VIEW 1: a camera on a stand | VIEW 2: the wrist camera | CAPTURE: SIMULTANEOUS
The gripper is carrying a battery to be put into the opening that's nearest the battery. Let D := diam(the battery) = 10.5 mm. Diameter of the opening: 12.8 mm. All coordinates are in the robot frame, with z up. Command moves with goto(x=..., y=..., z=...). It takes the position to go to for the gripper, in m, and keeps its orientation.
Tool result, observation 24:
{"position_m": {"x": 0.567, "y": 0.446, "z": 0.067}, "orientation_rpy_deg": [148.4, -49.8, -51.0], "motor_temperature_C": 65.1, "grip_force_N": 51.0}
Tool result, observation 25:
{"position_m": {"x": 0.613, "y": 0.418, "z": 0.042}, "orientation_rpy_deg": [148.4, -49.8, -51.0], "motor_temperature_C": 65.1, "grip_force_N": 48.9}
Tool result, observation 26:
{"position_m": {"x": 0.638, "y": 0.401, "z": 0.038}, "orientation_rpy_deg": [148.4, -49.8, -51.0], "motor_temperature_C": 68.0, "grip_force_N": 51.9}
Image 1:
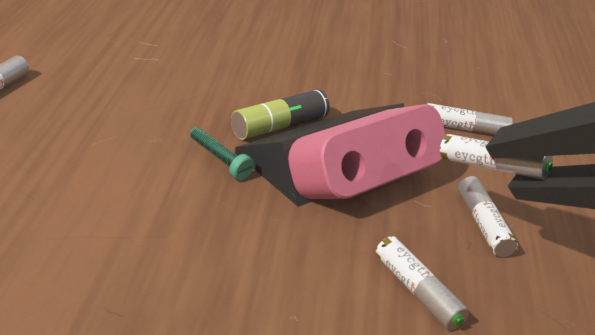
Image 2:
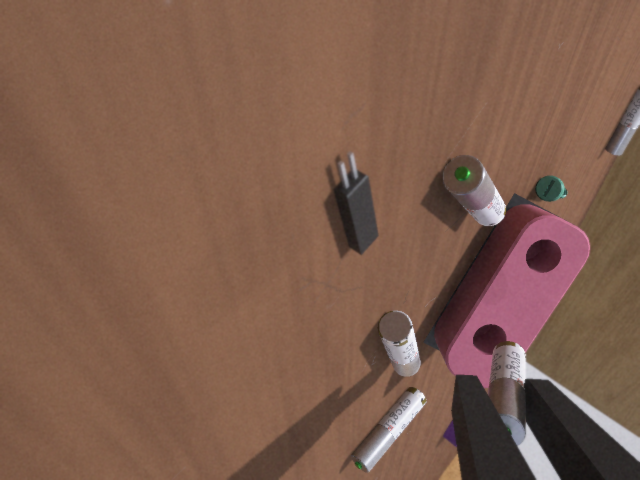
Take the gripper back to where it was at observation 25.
goto(x=0.613, y=0.418, z=0.042)

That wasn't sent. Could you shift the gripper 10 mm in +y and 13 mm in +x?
goto(x=0.651, y=0.411, z=0.038)
